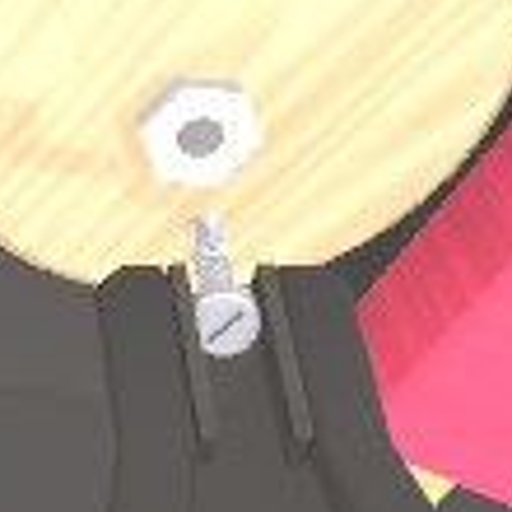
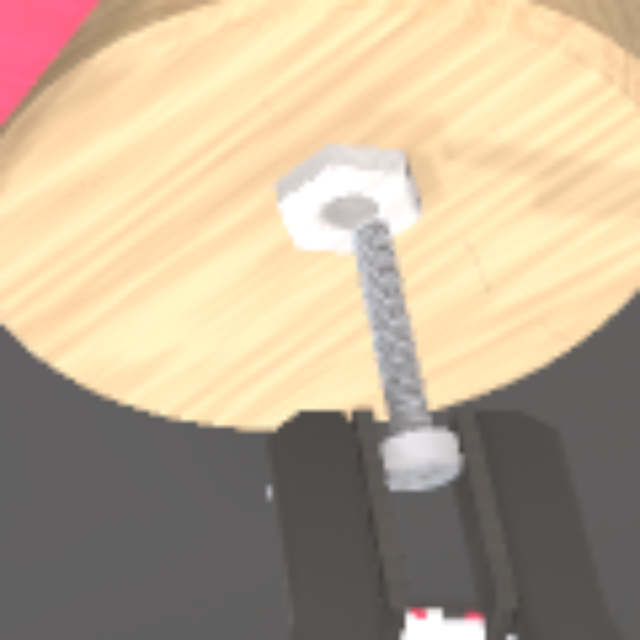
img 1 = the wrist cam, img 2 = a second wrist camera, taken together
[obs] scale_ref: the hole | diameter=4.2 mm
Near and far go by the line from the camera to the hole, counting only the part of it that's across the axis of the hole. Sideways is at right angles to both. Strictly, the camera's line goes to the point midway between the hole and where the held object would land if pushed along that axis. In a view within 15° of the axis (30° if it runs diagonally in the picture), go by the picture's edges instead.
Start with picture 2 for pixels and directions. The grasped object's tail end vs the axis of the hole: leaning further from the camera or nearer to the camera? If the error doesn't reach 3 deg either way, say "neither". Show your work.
Leading end at (369, 228)
10 mm back along its center line: (395, 352)
If it were straight, that would be at (383, 341)
The difference has a component of 16.0 px further from the camera
At about 7.86 px/mm, that's 16.0 / 7.86 = 2.0 mm
Its tail end leans asin(2.0 / 10) = 12° that way, so its leading end points nearer to the camera
Answer: further
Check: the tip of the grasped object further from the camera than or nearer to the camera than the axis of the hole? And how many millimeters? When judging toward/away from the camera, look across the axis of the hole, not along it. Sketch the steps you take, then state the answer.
Picture 2: leading end at (369, 228), hole at (350, 215)
Picture 1: leading end at (204, 226), hole at (201, 140)
Let g be the gap along the axis, d the offset away from picture 2's camera, and s the offset to the right in picture 2
s ≈ 1.3 mm
In picture 2 it looks 1.1 mm out along the axis: 0.79 g + 0.61 d = 1.1
In picture 1 it looks 7.3 mm out along the axis: 0.56 g - 0.82 d - 0.13 s = 7.3
Solving: g = 5.5 mm, d = -5.3 mm
Answer: 5.3 mm nearer
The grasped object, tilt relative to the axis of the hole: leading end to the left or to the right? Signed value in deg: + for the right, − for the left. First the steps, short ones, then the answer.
Leading end at (369, 228)
10 mm back along its center line: (395, 352)
If it were straight, that would be at (383, 341)
The difference has a component of 10.8 px to the right
At about 14.44 px/mm, that's 10.8 / 14.44 = 0.7 mm
Its tail end leans asin(0.7 / 10) = 4° that way, so its leading end points to the left
Answer: -4
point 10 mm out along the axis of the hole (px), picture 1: (222, 202)
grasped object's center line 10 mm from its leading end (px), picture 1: (214, 274)
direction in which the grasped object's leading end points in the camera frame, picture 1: [0.11, -0.44, 0.89]
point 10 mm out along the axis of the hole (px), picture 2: (363, 322)
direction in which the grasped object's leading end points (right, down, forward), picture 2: [-0.11, -0.92, 0.37]
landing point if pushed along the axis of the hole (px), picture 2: (362, 169)
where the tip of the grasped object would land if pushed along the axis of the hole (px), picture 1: (193, 191)
